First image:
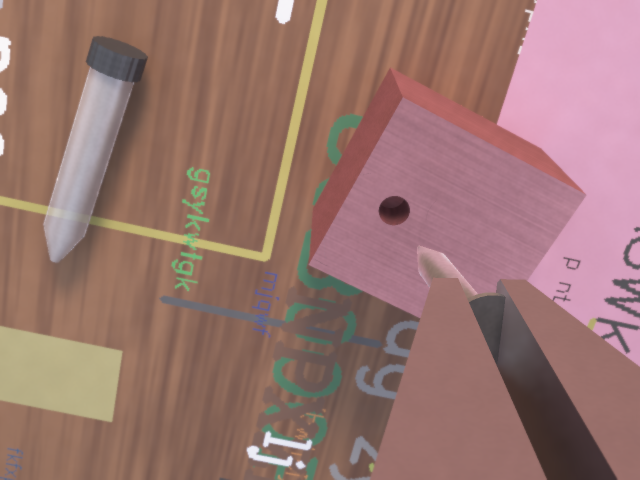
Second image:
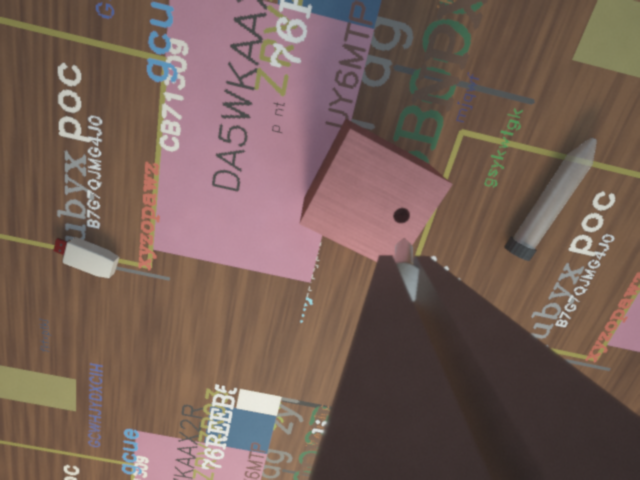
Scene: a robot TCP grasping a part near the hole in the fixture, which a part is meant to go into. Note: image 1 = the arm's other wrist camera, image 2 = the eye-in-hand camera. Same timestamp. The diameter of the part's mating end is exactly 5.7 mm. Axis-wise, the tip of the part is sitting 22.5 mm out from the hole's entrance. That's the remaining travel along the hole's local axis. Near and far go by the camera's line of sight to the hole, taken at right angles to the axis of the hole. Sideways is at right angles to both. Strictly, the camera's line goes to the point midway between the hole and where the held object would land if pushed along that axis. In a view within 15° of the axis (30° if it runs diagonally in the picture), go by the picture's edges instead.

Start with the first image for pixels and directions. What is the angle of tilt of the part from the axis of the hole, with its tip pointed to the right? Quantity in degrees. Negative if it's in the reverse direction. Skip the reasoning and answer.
-11

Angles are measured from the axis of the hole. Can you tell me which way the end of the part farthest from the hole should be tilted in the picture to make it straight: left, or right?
Left

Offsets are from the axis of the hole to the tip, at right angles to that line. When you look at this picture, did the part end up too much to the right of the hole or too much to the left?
right

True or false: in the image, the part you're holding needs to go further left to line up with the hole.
True

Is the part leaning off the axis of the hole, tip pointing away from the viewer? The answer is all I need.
No
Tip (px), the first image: (419, 247)
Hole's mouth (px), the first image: (394, 210)
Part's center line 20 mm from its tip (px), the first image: (455, 294)
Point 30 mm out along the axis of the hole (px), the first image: (406, 267)
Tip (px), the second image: (404, 238)
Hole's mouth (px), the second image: (401, 215)
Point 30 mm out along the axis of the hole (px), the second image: (417, 245)
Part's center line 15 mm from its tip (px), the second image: (403, 256)
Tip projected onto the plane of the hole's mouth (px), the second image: (394, 217)
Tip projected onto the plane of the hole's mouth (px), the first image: (408, 207)
